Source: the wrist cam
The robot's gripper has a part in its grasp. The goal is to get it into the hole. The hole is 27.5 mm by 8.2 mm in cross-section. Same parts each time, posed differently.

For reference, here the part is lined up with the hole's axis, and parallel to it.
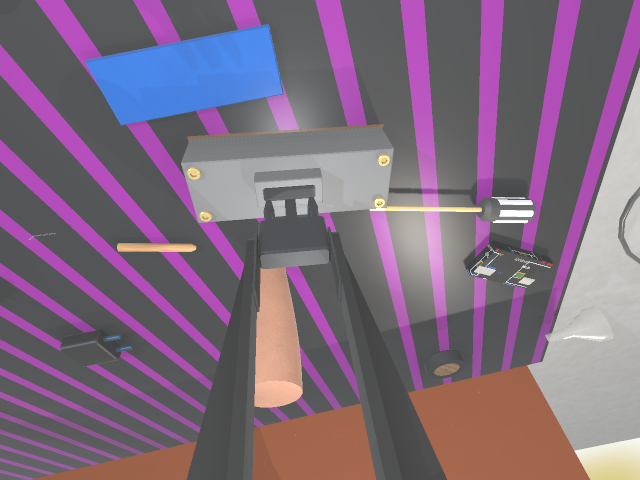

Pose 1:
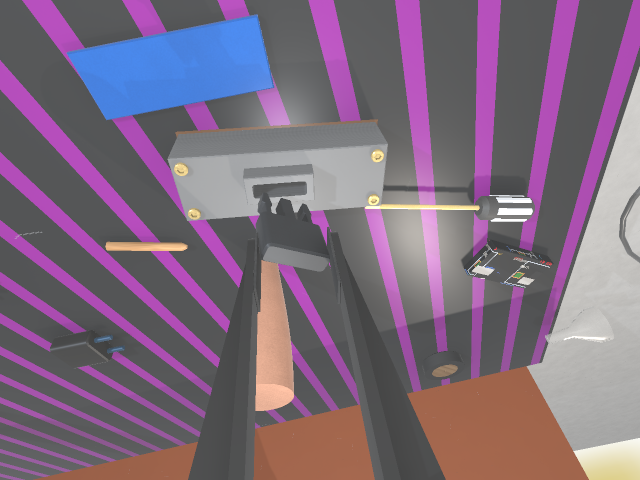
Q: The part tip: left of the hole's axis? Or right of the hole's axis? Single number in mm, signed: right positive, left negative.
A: +1.0

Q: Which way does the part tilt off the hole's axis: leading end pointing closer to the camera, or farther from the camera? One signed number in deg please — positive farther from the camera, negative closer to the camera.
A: -1.0
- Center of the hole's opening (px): (280, 190)
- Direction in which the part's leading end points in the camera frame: [-0.22, -0.64, 0.74]
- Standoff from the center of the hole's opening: 7.1 mm

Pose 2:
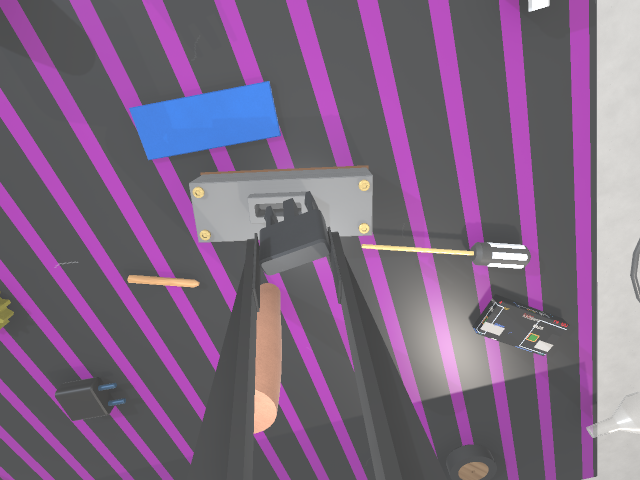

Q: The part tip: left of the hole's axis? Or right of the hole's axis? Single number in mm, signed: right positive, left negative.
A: +9.4

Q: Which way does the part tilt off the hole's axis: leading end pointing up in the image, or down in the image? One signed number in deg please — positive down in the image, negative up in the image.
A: -19.3
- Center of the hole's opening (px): (278, 209)
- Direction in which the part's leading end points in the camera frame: [-0.11, -0.64, 0.76]
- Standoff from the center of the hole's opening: 29.1 mm

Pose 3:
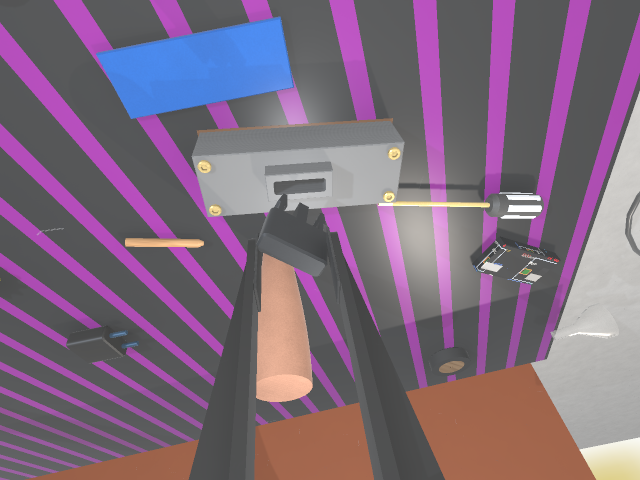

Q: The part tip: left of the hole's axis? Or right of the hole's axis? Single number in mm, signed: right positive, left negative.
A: -0.9

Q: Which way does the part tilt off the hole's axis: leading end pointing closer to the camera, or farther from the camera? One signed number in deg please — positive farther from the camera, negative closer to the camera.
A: +6.9
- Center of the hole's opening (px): (300, 186)
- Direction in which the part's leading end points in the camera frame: [0.05, -0.55, 0.83]
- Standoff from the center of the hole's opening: 12.4 mm

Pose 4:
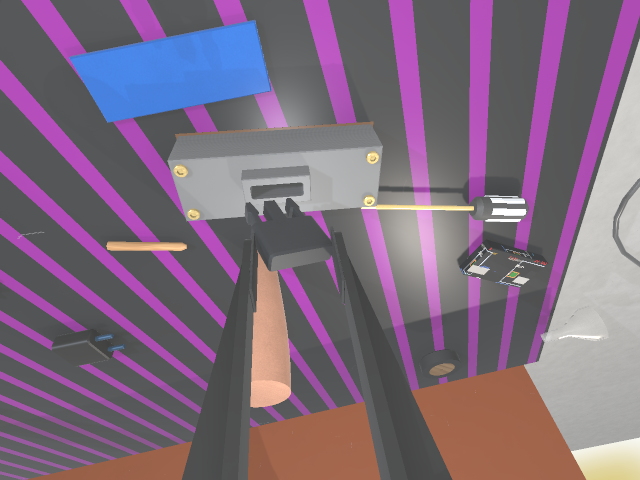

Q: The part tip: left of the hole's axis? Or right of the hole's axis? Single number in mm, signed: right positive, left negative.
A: -4.7

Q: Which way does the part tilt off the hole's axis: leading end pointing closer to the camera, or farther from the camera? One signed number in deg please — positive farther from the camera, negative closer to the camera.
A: -0.8
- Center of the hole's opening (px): (277, 191)
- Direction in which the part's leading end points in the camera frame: [-0.45, -0.60, 0.66]
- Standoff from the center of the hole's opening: 12.4 mm
